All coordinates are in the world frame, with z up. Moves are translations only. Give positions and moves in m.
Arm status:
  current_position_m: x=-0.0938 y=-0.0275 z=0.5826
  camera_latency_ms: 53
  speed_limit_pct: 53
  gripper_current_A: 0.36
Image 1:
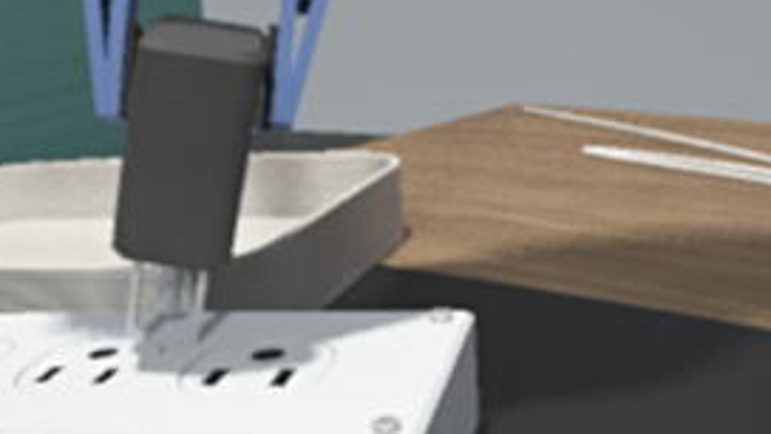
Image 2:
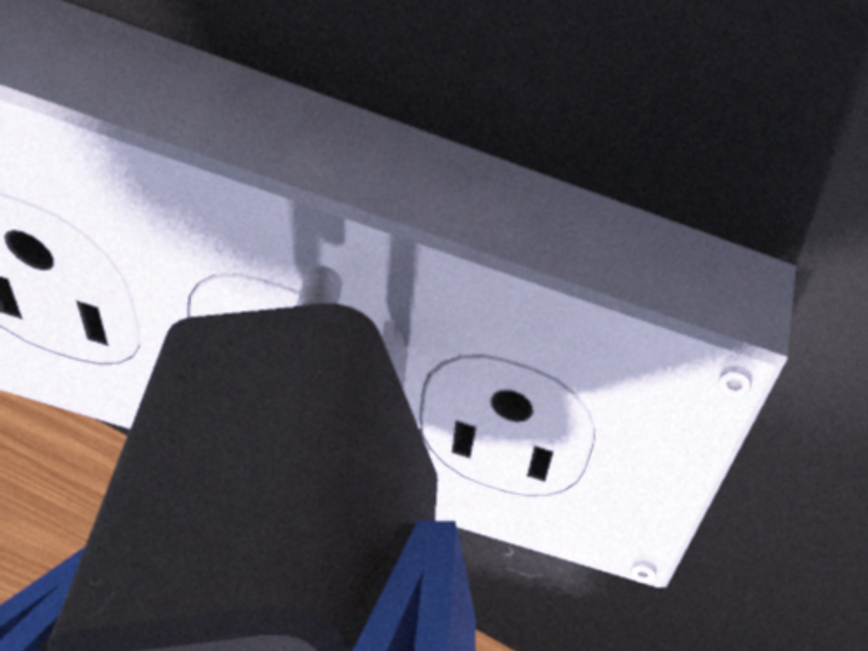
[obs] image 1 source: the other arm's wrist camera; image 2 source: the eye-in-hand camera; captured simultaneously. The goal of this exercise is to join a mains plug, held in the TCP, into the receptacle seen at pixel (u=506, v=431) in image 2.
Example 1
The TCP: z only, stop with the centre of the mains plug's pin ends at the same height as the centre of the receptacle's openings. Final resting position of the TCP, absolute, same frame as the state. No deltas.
x=-0.0938 y=-0.0275 z=0.5800
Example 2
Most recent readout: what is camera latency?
53 ms
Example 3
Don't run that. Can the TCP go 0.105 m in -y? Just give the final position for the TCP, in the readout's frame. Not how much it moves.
x=-0.0938 y=-0.1325 z=0.5826
